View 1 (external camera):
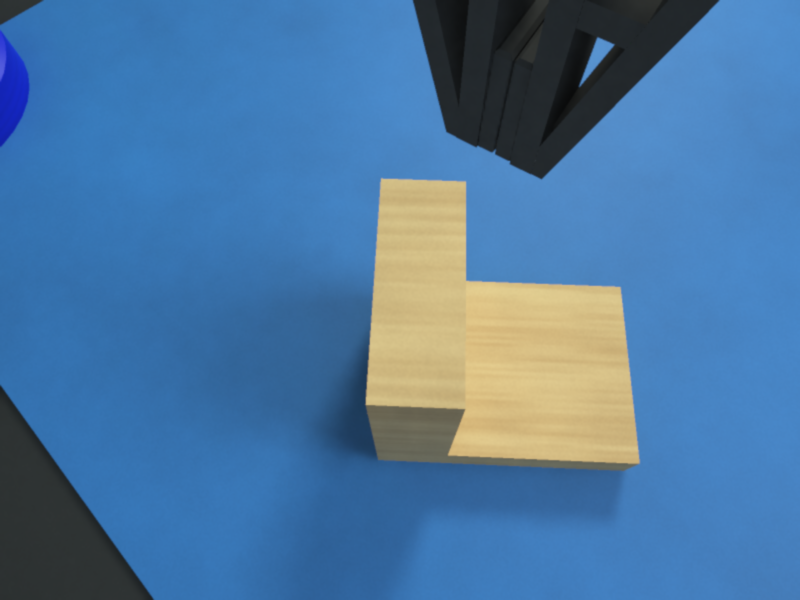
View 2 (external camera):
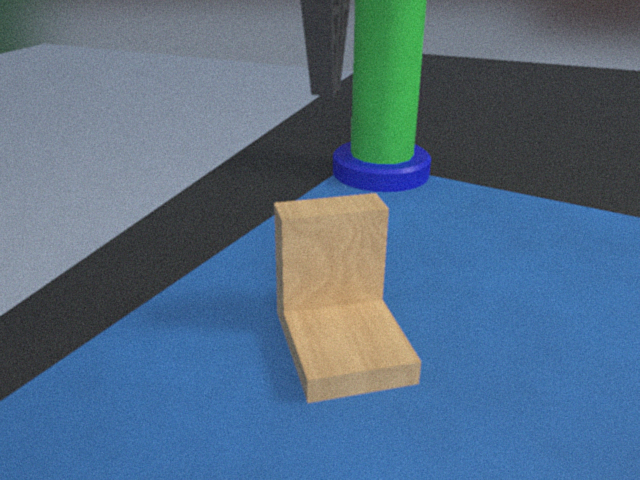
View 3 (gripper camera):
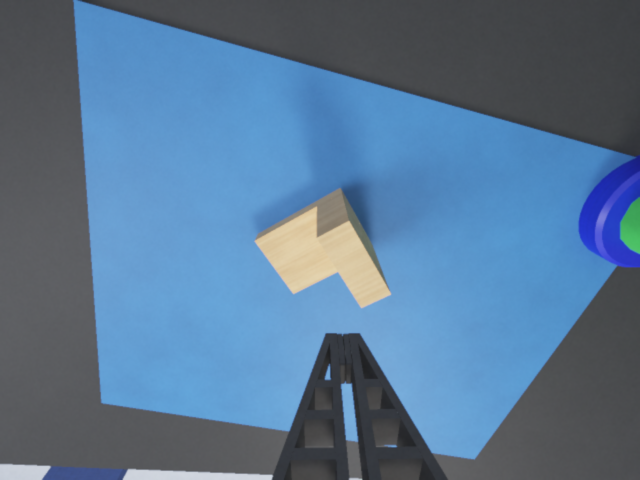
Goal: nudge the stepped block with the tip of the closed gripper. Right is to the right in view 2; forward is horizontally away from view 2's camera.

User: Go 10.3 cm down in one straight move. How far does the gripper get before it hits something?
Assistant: About 6.6 cm
